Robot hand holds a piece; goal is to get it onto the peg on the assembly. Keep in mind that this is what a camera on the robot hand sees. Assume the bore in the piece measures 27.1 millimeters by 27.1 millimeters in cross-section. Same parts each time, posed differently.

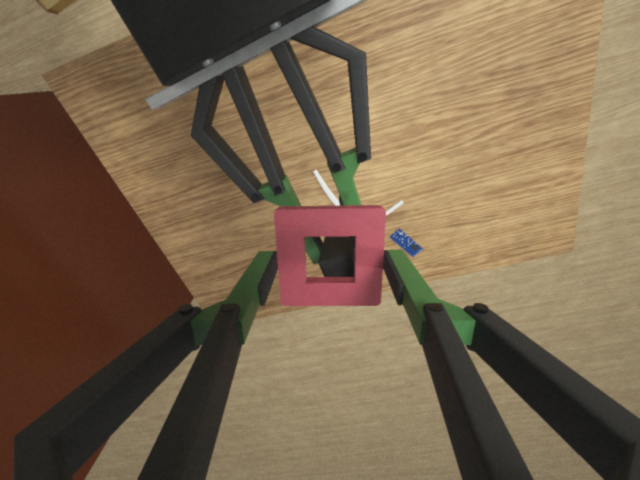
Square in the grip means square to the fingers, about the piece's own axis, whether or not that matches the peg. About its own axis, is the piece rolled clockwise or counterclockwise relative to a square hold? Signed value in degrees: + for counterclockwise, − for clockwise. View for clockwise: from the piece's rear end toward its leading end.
0

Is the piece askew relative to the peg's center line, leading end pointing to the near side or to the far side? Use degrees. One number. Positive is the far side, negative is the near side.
4

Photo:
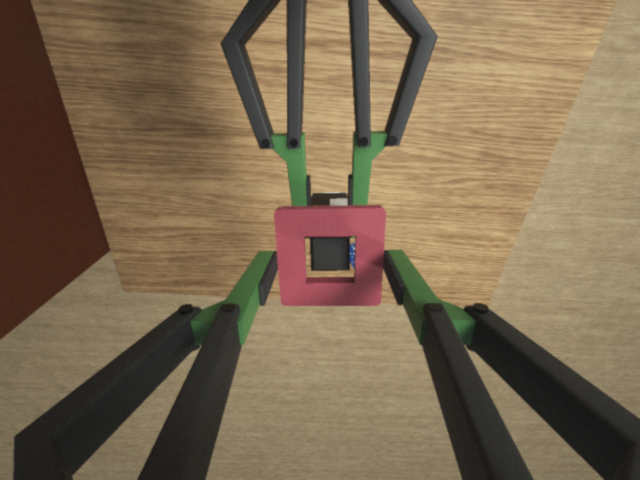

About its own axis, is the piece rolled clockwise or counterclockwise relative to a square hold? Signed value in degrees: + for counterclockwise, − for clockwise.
0

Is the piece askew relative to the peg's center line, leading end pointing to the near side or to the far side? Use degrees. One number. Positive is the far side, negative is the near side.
0

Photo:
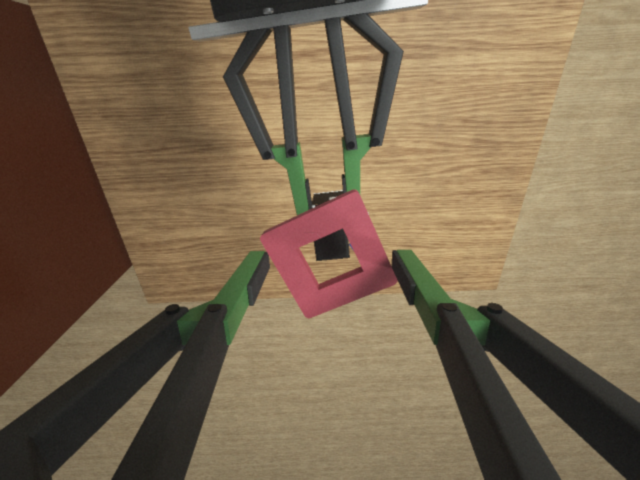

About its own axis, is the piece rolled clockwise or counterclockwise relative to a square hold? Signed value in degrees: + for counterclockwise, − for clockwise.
25

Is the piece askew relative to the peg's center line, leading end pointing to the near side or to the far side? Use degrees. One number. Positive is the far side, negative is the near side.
0
